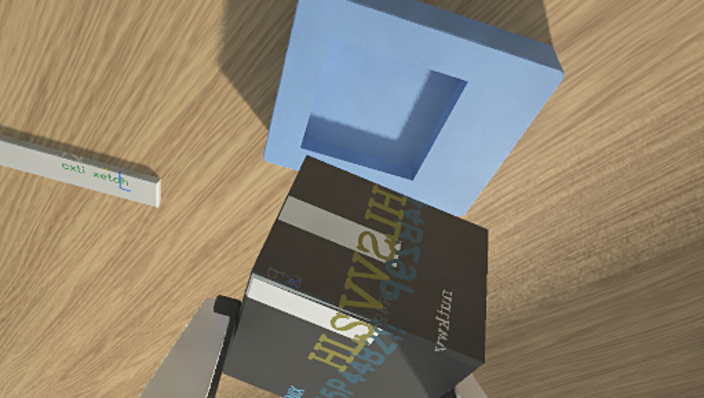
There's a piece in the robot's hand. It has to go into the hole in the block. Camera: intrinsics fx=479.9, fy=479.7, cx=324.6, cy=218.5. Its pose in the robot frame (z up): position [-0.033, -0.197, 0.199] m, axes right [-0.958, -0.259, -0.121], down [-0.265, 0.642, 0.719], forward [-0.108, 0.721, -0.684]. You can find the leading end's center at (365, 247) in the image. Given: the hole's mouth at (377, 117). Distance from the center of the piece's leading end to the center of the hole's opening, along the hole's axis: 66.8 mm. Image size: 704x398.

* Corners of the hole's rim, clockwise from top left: (332, 38), (468, 81), (412, 180), (300, 147)
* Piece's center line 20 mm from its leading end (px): (349, 302)
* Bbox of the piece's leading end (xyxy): [272, 156, 483, 317]
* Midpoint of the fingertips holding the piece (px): (337, 337)
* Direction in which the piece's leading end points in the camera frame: [0.26, -0.68, 0.69]
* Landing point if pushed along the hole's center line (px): (376, 114)
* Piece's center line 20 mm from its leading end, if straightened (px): (360, 305)
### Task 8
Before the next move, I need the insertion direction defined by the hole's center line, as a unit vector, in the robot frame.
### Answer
[0.00, 0.00, -1.00]
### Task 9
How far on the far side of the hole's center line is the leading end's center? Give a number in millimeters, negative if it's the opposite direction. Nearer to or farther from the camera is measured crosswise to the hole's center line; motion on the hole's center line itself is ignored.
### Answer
-1.1
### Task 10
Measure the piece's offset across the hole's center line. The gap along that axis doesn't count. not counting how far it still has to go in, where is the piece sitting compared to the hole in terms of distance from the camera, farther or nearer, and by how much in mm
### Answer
nearer, 1.1 mm
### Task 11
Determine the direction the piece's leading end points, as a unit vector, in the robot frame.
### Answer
[-0.14, -0.01, -0.99]
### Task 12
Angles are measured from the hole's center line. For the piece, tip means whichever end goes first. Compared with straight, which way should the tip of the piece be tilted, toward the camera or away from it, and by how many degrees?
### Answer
Toward the camera, 2°
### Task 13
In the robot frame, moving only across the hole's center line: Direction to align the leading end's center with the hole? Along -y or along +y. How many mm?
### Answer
1.0 mm +y
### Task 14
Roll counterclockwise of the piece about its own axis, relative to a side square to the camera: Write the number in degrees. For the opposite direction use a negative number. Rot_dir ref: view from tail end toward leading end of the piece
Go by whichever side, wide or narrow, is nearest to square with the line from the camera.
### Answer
-10
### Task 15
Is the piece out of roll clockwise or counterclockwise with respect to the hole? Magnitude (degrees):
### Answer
1 degree clockwise
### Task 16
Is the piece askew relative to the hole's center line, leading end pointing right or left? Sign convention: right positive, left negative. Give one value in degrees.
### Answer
8
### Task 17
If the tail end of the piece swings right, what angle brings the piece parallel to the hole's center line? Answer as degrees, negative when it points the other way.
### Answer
8
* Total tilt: 8 degrees
